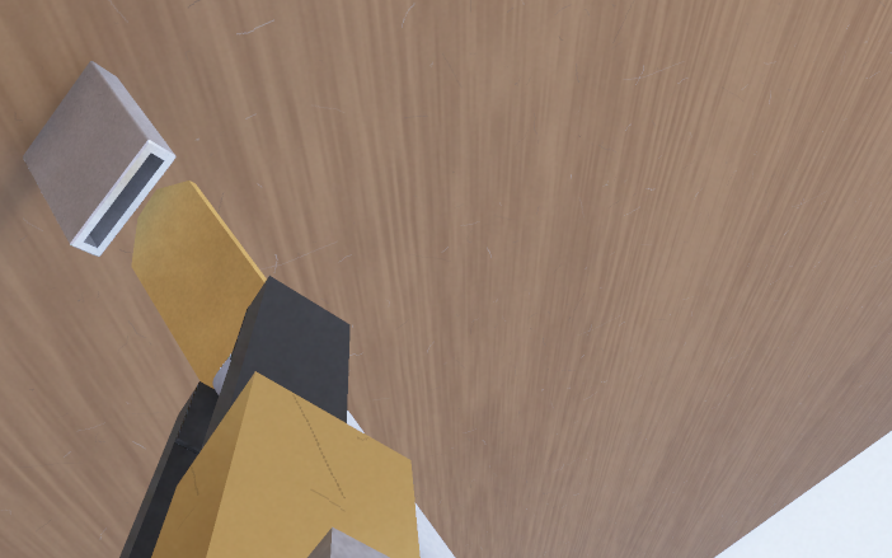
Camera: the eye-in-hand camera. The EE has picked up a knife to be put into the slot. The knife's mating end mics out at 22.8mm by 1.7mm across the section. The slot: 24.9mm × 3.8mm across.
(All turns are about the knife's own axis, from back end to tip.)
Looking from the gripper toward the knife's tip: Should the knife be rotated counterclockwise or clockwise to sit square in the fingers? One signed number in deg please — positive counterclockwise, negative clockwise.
+5
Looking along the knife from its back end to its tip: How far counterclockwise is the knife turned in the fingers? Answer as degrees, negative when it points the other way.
-5
